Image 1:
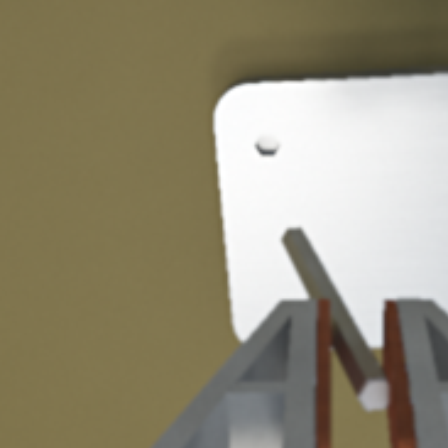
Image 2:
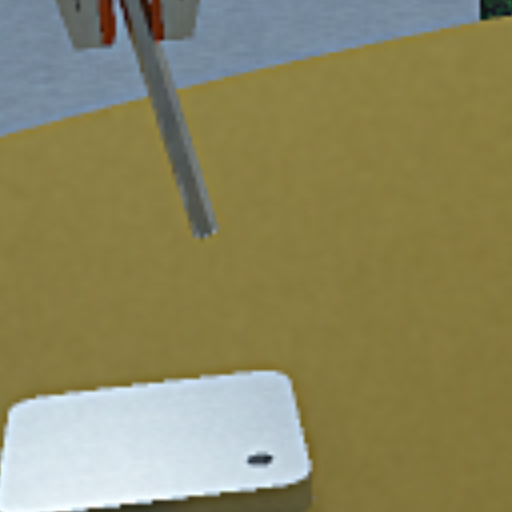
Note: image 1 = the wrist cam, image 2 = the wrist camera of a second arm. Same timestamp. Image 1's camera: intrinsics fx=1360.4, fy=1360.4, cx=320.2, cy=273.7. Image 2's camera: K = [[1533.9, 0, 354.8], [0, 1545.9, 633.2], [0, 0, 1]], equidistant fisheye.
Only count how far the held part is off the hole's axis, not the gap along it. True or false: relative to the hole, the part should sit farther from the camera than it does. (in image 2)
False
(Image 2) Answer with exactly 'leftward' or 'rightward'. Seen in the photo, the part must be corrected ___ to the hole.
rightward
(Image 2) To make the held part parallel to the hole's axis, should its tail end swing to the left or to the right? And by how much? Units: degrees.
right, 11°
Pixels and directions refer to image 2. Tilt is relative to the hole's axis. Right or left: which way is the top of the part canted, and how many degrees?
Left, 11 degrees
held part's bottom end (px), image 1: (293, 238)
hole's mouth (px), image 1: (267, 145)
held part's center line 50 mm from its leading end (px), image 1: (370, 383)
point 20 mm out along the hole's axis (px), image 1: (262, 180)
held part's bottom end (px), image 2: (206, 234)
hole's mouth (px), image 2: (259, 459)
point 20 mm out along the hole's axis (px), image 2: (250, 356)
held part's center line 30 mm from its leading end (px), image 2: (154, 68)
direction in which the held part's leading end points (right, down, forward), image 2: [0.25, 0.80, 0.54]
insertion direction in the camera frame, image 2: [0.05, 0.84, 0.54]
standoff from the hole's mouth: 42.4 mm
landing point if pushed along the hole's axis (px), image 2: (229, 458)
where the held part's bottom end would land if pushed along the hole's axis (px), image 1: (298, 155)
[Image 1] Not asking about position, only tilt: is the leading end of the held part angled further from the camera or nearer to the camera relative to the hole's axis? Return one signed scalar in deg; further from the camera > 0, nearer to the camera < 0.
+1
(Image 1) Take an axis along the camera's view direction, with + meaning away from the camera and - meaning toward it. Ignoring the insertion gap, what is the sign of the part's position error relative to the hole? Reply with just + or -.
+
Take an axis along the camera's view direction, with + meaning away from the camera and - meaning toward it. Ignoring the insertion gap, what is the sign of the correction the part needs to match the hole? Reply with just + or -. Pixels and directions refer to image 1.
-
